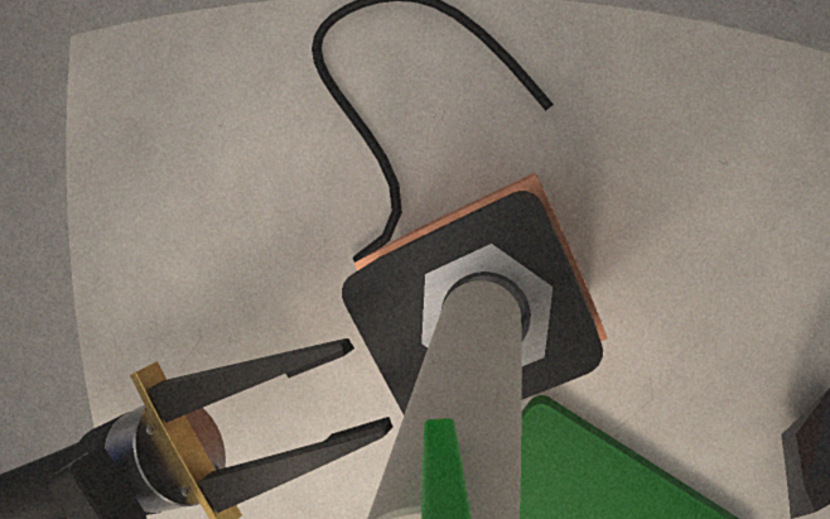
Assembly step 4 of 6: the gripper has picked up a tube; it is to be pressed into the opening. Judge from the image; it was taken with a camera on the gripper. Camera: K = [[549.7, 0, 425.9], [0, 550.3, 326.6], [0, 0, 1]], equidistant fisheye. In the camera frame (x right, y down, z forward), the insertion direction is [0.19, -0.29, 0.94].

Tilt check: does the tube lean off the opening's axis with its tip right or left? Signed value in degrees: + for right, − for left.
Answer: -4
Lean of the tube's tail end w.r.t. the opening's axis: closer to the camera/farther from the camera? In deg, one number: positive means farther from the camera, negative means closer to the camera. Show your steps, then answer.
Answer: If it were straight, the tube would be seen about 17° from end-on
It's seen about 23° from end-on
Its tail end leans 23 - 17 = 6° farther from the camera, so its tip points closer to the camera
Answer: 6
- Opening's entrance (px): (485, 316)
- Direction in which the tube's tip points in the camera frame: [0.15, -0.39, 0.91]
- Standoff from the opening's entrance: 8.9 mm
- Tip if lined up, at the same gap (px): (483, 322)
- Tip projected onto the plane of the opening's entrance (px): (483, 312)
